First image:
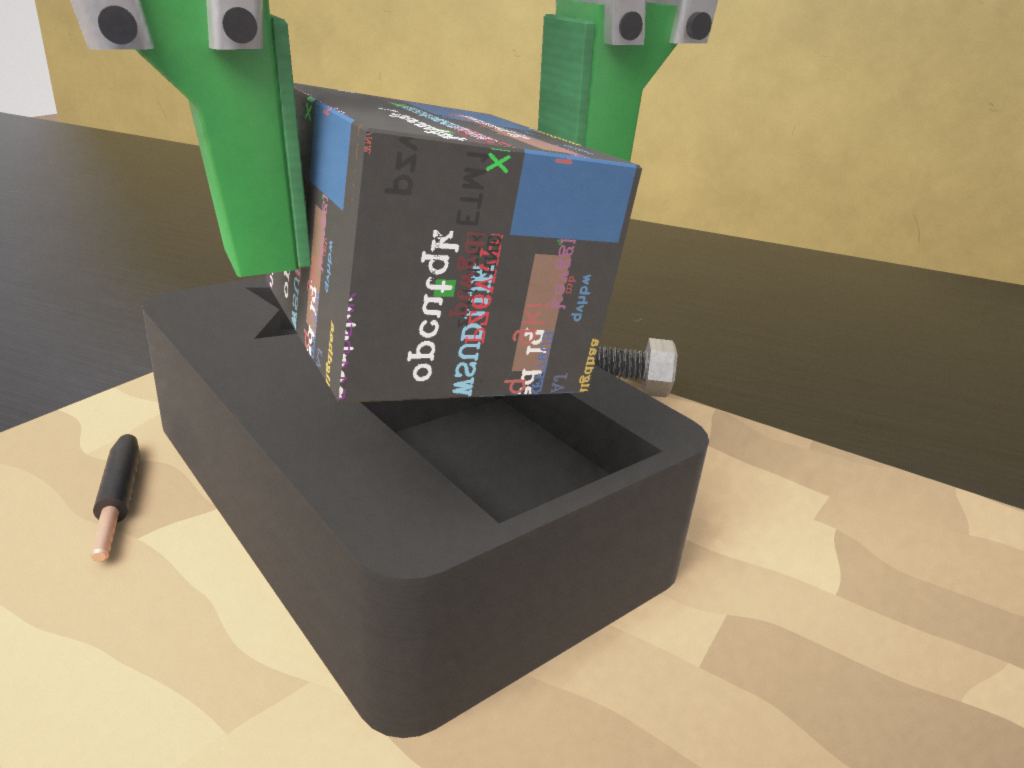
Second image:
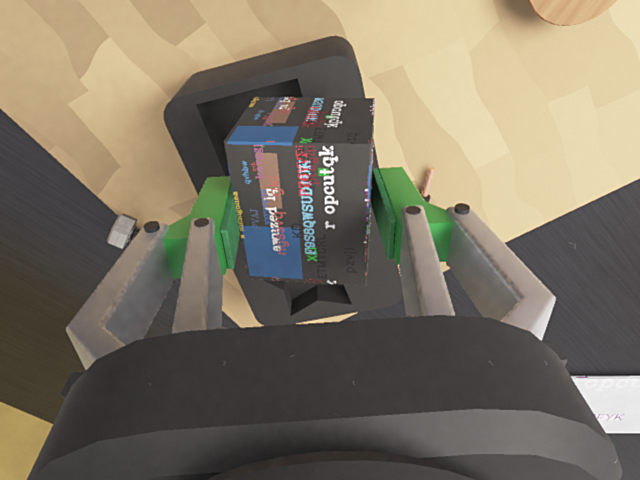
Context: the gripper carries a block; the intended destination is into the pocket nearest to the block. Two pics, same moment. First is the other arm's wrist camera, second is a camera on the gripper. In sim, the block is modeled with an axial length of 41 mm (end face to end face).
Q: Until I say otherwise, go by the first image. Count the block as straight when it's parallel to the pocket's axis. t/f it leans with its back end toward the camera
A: false

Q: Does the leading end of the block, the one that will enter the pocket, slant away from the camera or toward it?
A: toward

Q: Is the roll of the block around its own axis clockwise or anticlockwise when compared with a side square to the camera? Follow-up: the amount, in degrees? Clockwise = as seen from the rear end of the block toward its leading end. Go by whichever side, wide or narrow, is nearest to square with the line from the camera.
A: 23° anticlockwise

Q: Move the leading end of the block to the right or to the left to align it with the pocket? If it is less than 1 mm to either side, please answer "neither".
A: right

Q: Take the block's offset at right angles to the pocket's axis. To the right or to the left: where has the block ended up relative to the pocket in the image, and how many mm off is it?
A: To the left, 19.8 mm

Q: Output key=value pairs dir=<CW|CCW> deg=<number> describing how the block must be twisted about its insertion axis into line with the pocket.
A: dir=CCW deg=12

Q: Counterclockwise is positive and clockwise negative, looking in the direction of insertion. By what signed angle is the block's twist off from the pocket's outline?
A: -12°

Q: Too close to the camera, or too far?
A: Too close.

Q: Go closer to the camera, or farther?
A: Farther.

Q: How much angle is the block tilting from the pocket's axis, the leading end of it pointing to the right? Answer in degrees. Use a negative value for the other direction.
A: -6

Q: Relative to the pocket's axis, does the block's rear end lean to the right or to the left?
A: right
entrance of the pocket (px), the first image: (501, 421)
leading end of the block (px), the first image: (414, 333)
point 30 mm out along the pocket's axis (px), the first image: (511, 303)
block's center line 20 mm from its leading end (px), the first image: (428, 234)
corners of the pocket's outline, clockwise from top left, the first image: (351, 394), (503, 352), (662, 451), (498, 523)
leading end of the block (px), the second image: (316, 165)
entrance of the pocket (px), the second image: (266, 151)
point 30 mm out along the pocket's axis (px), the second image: (260, 181)
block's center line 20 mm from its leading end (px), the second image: (310, 190)
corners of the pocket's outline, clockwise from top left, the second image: (195, 104), (297, 78), (329, 193), (240, 213)
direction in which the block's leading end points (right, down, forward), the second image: [0.13, -0.60, 0.79]
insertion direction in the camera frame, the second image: [-0.01, -0.57, 0.82]
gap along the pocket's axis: 28.3 mm
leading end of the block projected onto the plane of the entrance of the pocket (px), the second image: (316, 139)
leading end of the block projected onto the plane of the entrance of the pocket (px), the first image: (412, 453)

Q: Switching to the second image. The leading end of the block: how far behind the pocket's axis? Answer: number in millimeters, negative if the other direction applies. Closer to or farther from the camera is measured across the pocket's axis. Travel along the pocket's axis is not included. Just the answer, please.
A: -9.6

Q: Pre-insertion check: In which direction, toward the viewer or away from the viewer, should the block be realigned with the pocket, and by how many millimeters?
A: Away from the viewer, 9.6 mm
